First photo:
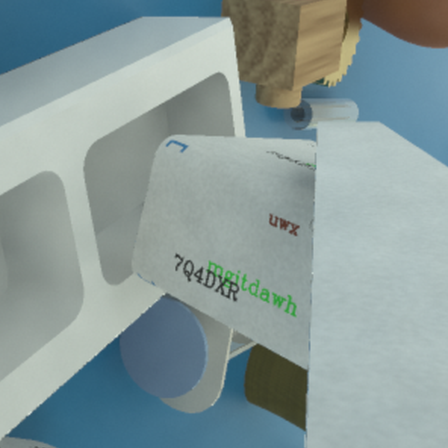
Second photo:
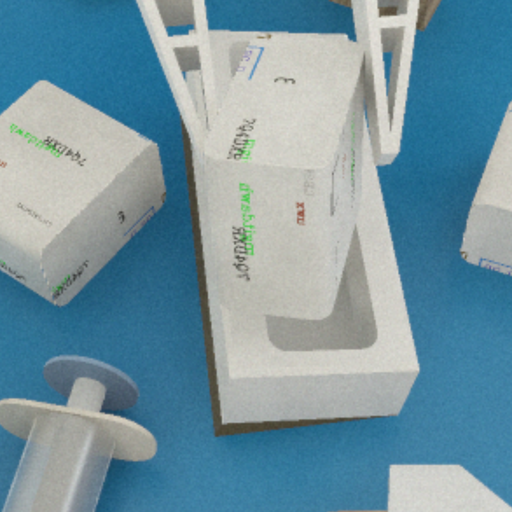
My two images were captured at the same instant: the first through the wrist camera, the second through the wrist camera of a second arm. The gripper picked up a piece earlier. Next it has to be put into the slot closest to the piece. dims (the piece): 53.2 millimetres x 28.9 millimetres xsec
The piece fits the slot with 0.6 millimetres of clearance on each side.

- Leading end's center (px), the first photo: (232, 203)
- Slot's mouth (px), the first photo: (171, 170)
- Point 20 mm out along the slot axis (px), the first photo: (254, 179)
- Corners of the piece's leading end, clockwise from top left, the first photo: (158, 133), (320, 140), (290, 257), (126, 279)
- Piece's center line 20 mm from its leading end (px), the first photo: (307, 235)
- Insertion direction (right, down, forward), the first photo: [-0.87, -0.07, 0.48]
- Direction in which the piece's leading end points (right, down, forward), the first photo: [-0.74, -0.28, 0.61]
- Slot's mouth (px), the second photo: (312, 266)
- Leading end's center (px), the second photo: (293, 247)
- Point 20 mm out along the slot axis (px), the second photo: (324, 219)
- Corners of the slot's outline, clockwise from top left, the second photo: (247, 190), (349, 190), (380, 348), (270, 352)
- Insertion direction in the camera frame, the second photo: [-0.15, 0.45, 0.88]
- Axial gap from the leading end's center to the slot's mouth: 12 mm
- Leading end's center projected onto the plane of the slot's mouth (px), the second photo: (287, 275)
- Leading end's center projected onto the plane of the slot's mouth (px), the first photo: (183, 197)

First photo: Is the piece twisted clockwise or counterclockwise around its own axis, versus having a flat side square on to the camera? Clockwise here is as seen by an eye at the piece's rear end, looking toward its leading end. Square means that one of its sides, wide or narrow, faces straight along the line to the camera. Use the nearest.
Counterclockwise

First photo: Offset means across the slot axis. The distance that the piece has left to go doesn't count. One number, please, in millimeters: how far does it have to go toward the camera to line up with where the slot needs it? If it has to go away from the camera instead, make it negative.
+6 mm

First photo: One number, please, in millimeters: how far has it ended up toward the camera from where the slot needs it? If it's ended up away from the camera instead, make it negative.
-6 mm

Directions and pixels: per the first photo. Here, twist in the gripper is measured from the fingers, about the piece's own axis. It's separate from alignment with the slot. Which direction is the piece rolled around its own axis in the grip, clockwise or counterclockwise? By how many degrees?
Clockwise, 20 deg

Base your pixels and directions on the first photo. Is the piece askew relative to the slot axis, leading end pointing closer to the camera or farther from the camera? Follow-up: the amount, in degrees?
Farther, 9 deg

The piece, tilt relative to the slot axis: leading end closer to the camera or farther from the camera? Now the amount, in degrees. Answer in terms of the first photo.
Farther, 9 deg

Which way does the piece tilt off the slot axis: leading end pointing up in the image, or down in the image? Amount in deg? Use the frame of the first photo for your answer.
Up, 13 deg

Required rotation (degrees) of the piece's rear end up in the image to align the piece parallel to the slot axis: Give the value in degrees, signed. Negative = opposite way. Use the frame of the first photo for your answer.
13

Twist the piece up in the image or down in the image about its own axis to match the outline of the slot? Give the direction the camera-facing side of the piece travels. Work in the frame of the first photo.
Down

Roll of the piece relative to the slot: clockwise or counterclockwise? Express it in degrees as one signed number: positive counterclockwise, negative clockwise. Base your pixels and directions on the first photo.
-20

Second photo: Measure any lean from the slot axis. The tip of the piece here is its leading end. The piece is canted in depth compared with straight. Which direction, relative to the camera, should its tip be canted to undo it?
Away from the camera

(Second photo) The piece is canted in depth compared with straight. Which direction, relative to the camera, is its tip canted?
Toward the camera

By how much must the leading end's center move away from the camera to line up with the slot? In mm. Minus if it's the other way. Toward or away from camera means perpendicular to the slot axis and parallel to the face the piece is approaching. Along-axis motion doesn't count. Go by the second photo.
5

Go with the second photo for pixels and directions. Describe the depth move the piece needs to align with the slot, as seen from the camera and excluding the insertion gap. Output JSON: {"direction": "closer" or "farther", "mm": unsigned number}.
{"direction": "farther", "mm": 5}
